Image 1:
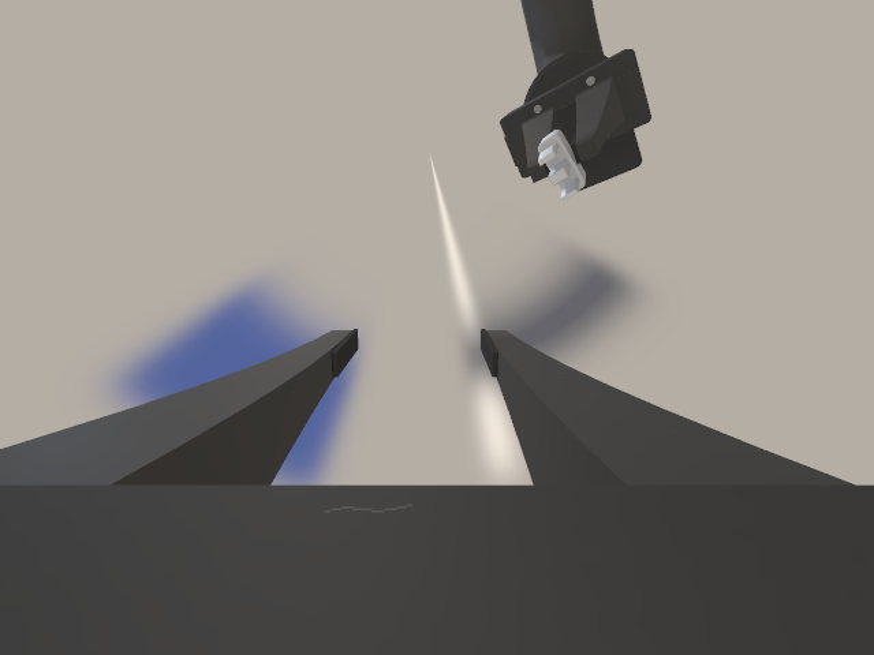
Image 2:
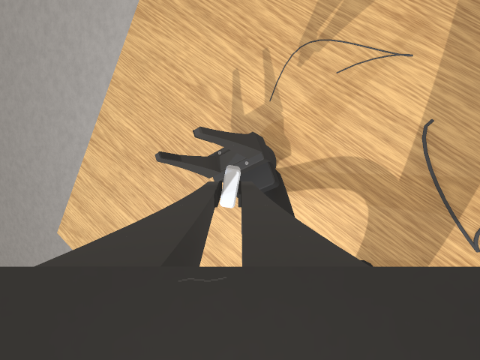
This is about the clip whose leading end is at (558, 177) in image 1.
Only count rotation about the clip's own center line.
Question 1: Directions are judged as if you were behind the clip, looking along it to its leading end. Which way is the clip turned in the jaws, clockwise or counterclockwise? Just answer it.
clockwise
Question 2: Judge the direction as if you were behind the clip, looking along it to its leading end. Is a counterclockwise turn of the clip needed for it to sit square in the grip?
yes
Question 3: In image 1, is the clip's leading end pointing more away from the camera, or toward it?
toward
